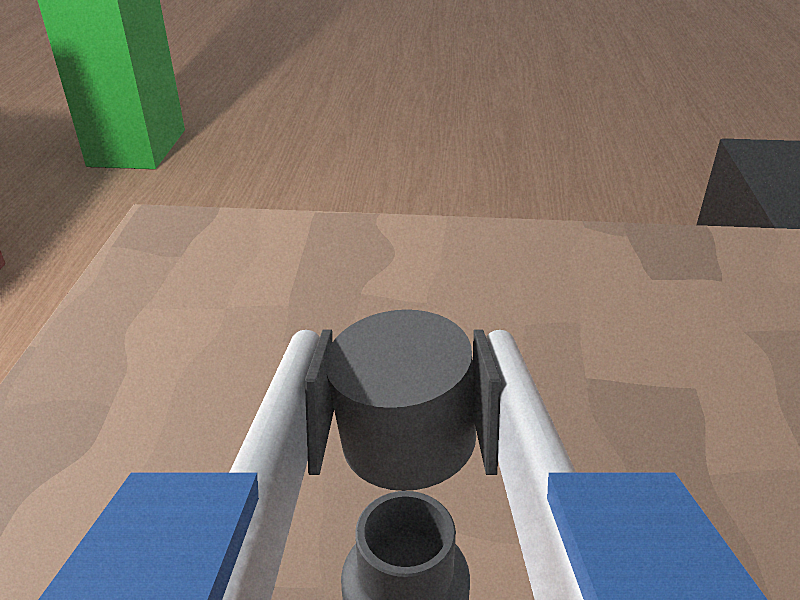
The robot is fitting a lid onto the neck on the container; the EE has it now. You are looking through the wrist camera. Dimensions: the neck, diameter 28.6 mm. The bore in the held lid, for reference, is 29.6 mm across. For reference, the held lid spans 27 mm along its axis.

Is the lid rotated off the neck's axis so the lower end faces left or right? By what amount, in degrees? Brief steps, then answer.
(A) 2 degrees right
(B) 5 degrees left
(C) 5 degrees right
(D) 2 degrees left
Lower end at [409, 437]
20 mm back along its center line: [401, 378]
If it were straight, that would be at [409, 378]
The difference has a component of 7.9 px left
At about 4.28 px/mm, that's 7.9 / 4.28 = 1.8 mm
Its rear end leans asin(1.8 / 20) = 5° that way, so its lower end points right
Answer: C
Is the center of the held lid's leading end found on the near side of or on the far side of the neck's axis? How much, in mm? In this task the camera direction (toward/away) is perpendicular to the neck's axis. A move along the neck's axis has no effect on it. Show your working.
Lower end at [409, 437], neck at [405, 530]
Gap along the axis ≈ 39.8 mm
Pushed straight on, it lands at [408, 533]
Its miss has a component of 3.4 px to the near side
Scale that way ≈ 3.02 px/mm
Offset = 3.4 / 3.02 = 1.1 mm
Answer: 1.1 mm to the near side
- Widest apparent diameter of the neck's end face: 96 px
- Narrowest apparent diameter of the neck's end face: 82 px
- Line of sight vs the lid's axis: 43 degrees
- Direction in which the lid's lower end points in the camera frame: [0.10, 0.80, 0.60]
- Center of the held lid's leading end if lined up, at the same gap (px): [405, 433]
